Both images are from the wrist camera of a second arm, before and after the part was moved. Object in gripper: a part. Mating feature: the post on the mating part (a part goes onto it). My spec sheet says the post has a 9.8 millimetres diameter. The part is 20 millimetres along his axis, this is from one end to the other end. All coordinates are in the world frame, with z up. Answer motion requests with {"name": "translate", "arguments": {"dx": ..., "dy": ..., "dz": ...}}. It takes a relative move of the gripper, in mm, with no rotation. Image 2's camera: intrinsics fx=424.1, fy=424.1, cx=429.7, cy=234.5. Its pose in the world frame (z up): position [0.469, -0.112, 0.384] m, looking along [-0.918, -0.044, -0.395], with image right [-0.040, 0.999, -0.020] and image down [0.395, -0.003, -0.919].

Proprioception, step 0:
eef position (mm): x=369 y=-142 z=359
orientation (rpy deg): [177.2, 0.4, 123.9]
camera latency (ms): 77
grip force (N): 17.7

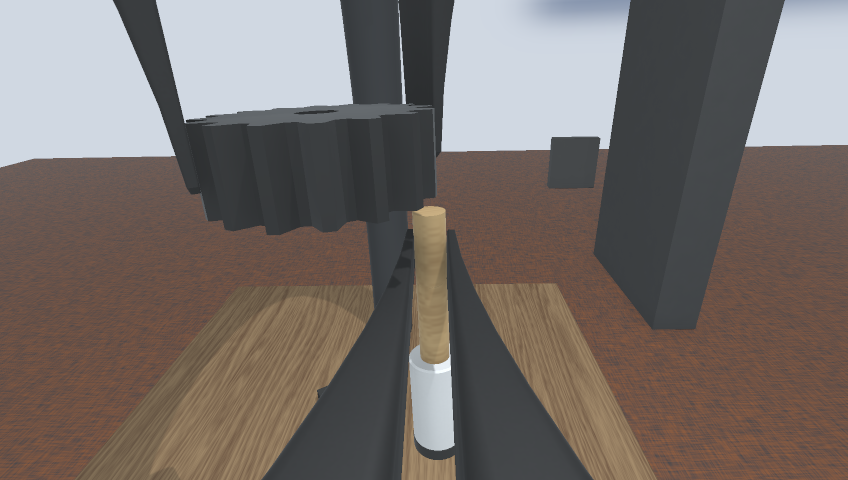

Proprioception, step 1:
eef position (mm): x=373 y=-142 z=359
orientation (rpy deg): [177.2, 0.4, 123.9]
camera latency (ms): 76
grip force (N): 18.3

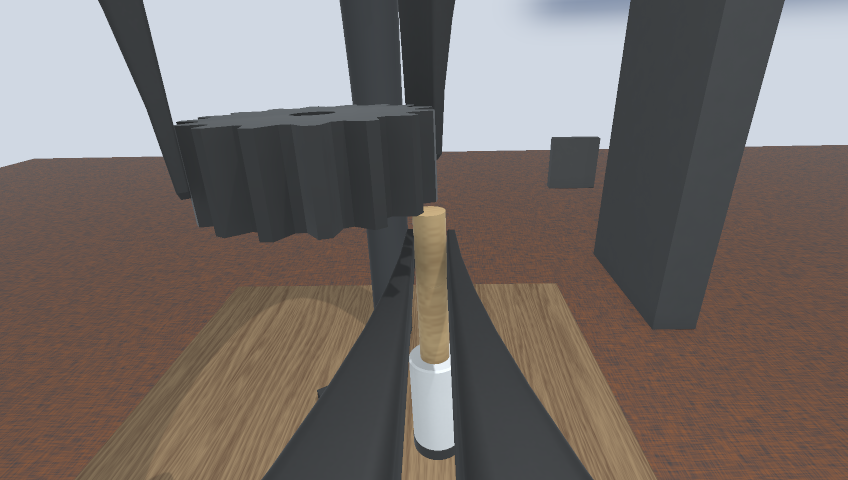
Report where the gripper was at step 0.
x=369 y=-142 z=359
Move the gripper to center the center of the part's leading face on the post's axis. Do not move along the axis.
{"name": "translate", "arguments": {"dx": -21, "dy": 24, "dz": 0}}
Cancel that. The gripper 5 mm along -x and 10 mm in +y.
{"name": "translate", "arguments": {"dx": -5, "dy": 10, "dz": 0}}
